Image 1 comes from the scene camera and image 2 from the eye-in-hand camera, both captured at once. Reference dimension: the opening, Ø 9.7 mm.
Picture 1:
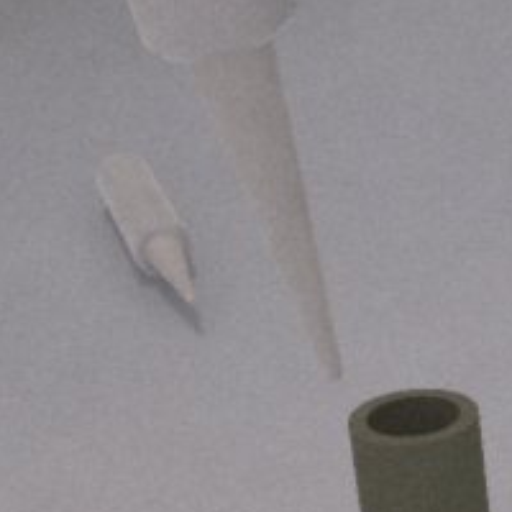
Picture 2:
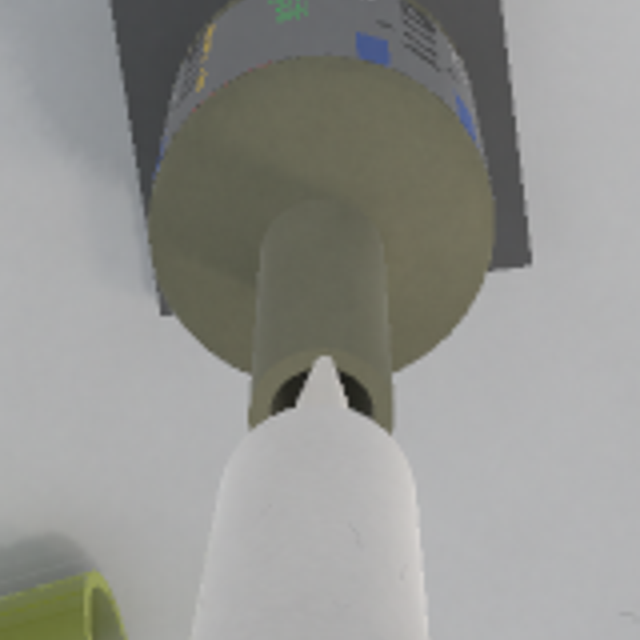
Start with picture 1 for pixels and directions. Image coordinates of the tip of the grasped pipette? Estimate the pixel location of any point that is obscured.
[335, 376]
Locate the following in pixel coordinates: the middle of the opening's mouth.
[413, 416]
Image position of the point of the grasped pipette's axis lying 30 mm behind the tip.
[244, 94]
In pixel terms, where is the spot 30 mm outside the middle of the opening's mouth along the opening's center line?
[377, 128]
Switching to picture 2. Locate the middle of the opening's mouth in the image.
[321, 416]
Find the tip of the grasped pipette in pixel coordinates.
[324, 364]
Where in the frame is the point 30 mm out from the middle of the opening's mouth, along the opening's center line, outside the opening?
[321, 596]
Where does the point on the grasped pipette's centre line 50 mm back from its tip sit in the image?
[314, 569]
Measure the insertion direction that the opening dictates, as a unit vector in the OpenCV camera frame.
[-0.07, -0.22, 0.97]
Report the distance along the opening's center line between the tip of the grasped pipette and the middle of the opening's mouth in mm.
7.4 mm
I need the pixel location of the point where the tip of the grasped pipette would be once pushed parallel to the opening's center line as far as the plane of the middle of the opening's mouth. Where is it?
[324, 328]
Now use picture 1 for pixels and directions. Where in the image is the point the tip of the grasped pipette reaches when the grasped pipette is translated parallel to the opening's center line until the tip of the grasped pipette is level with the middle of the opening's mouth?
[345, 445]
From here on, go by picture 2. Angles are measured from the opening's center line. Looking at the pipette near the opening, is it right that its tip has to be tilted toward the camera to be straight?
Yes
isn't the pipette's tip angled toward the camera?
no
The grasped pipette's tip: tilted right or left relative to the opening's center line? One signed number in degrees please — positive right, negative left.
0.7
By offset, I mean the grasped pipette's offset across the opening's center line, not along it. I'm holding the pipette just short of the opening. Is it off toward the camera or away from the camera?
It's off toward the camera.
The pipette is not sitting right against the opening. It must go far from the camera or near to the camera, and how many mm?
Far from the camera, by 8.7 mm.
